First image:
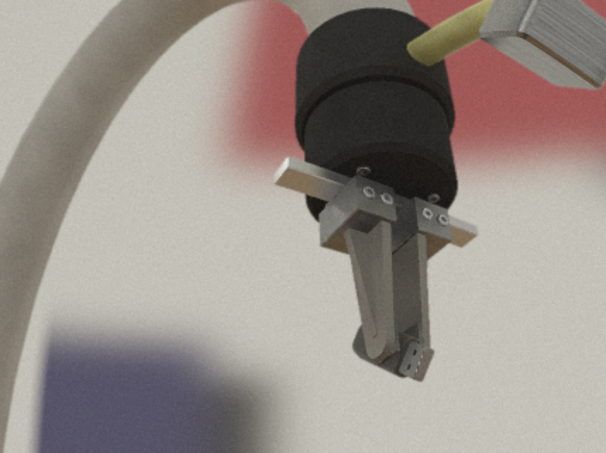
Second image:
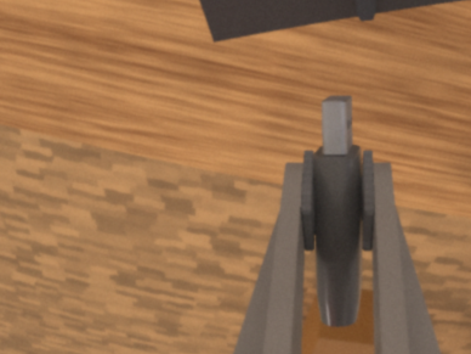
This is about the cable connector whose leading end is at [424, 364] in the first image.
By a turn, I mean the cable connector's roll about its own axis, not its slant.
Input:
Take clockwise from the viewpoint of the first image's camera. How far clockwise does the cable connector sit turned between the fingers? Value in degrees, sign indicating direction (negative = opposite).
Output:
6
